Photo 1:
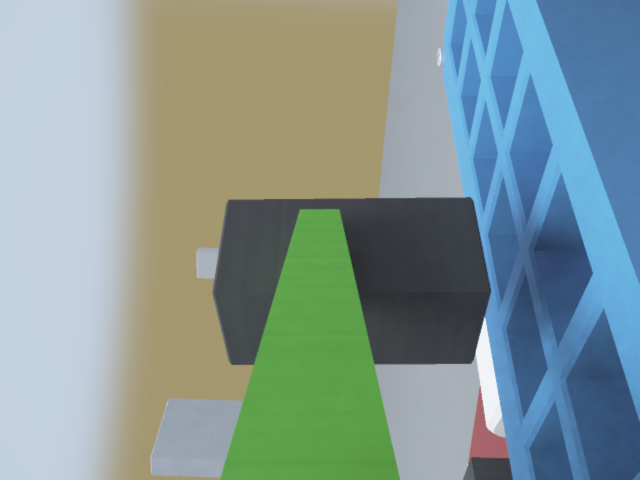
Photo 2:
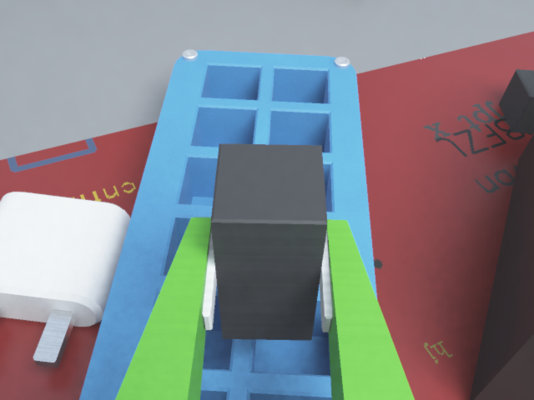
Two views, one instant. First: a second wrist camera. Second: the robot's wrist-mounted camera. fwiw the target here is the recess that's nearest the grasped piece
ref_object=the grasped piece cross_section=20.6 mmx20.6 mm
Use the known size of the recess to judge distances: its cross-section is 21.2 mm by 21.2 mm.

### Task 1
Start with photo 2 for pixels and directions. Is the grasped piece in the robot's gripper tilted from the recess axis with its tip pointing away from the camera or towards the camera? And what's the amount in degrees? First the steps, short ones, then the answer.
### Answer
If it were straight, the grasped piece would be seen about 32° from end-on
It's seen about 32° from end-on
Its back end leans 32 - 32 = 0°
Answer: 0 degrees
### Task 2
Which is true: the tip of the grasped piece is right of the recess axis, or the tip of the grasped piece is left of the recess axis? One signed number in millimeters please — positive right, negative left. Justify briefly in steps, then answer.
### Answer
Tip at (267, 302), recess at (295, 333)
Gap along the axis ≈ 12.1 mm
Pushed straight in, it lands at (266, 327)
Its miss has a component of 29.2 px left
Scale that way ≈ 3.87 px/mm
Offset = 29.2 / 3.87 = 7.5 mm
Answer: -7.5
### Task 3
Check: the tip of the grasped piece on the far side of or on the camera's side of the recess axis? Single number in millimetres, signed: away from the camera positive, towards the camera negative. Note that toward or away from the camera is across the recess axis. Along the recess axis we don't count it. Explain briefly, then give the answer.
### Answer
Photo 2: tip at (267, 302), recess at (295, 333)
Photo 1: tip at (473, 281), recess at (555, 260)
Let g be the gap along the axis, d the offset away from photo 2's camera, and s the offset to the right in photo 2
s ≈ -7.5 mm
In photo 2 it looks 6.4 mm out along the axis: 0.48 g + 0.87 d + 0.05 s = 6.4
In photo 1 it looks 13.6 mm out along the axis: 0.95 g + 0.18 d - 0.25 s = 13.6
Solving: g = 12.1 mm, d = 1.1 mm
Answer: 1.1
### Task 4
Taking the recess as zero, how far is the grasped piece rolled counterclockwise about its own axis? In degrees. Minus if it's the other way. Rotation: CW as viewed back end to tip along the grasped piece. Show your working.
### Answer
Across its tip, its midline runs from (227, 301) to (308, 303)
Matched to the recess, that would run from (227, 300) to (308, 304)
So it's rolled about 2° counterclockwise
Answer: 2
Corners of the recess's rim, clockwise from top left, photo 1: (558, 168), (590, 272), (553, 350), (529, 250)
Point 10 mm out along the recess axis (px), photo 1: (494, 260)
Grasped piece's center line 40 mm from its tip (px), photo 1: (244, 282)
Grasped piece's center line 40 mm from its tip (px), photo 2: (269, 190)
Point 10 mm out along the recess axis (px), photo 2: (297, 313)
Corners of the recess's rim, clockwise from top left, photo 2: (257, 296), (335, 300), (337, 374), (251, 369)
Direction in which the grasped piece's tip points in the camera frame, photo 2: [-0.01, 0.68, 0.74]
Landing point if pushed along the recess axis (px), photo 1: (543, 280)
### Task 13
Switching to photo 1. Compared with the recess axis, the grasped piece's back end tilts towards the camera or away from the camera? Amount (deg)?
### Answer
Away, 1 degree
